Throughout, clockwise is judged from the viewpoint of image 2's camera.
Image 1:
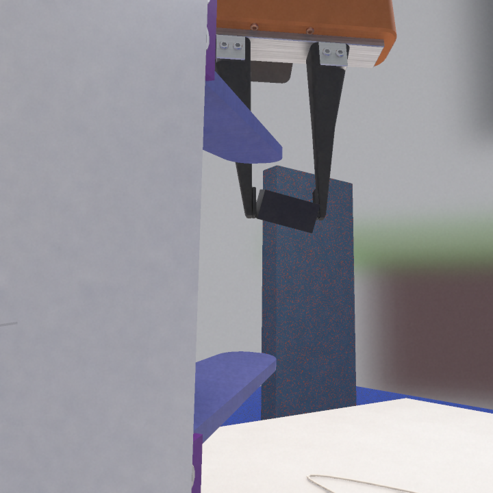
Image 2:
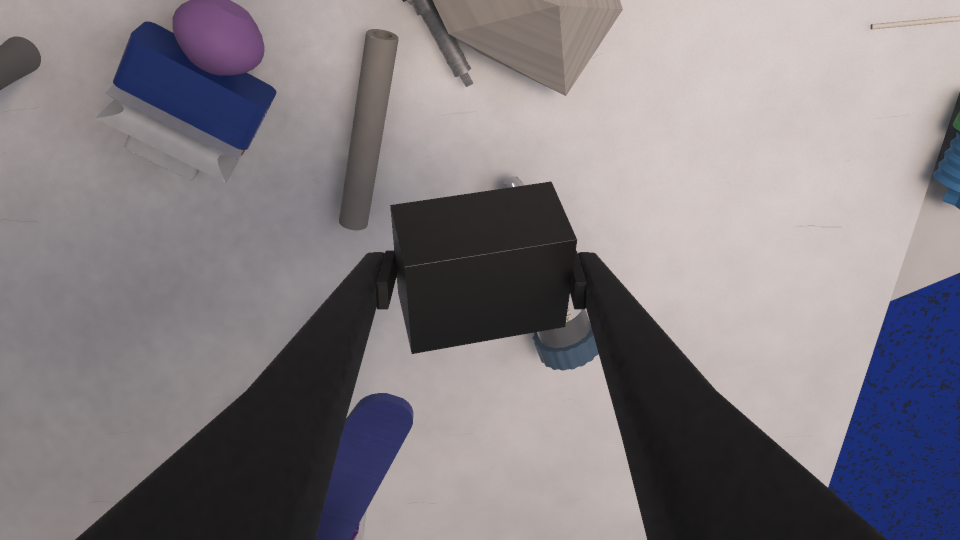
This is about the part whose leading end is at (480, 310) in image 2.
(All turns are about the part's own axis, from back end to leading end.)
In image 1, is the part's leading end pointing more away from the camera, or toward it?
toward
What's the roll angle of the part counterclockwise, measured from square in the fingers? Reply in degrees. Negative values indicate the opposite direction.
+13
